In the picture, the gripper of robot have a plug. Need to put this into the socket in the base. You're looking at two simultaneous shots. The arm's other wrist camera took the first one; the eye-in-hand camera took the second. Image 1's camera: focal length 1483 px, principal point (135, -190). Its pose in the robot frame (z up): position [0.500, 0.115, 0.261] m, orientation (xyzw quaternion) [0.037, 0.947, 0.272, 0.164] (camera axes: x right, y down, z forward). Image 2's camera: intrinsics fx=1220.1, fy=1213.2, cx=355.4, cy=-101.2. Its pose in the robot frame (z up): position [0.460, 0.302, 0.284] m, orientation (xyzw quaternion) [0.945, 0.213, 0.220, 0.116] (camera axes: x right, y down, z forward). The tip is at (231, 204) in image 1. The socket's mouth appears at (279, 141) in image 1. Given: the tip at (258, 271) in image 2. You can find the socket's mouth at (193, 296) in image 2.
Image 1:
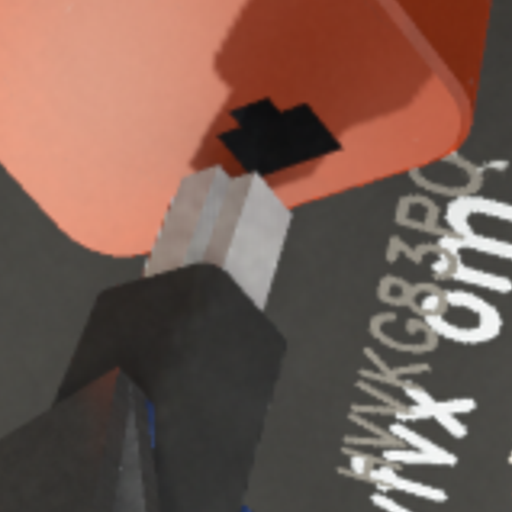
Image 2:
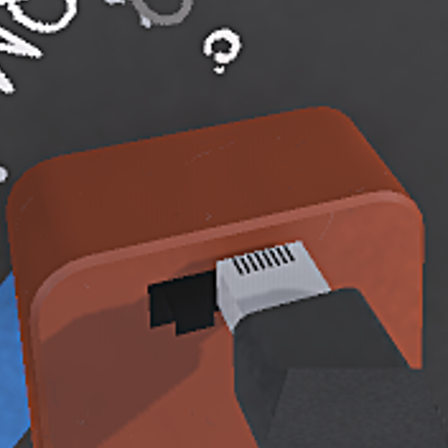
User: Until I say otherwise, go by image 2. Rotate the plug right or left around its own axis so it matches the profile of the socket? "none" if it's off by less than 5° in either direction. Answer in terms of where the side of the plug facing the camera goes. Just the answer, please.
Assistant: none
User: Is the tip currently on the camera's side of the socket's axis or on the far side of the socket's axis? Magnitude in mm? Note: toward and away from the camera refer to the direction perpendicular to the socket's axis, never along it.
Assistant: Camera's side, 1 mm
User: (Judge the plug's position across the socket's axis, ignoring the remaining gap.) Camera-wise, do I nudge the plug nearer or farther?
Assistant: farther
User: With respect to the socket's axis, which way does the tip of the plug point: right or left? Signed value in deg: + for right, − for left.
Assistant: -1
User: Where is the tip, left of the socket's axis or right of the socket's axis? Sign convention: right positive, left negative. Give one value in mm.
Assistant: 9
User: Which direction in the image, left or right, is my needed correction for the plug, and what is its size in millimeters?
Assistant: Left, 9 mm
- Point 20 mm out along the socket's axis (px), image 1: (233, 292)
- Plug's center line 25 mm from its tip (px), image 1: (161, 403)
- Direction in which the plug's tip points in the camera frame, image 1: [0.31, -0.53, 0.79]
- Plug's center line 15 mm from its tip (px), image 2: (298, 342)
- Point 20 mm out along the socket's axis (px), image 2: (236, 397)
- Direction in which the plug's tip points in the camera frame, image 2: [-0.39, -0.31, 0.87]
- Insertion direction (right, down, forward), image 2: [-0.37, -0.31, 0.88]
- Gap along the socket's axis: 3 mm
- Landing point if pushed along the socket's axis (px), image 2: (252, 259)
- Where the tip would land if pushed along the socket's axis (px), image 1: (237, 185)
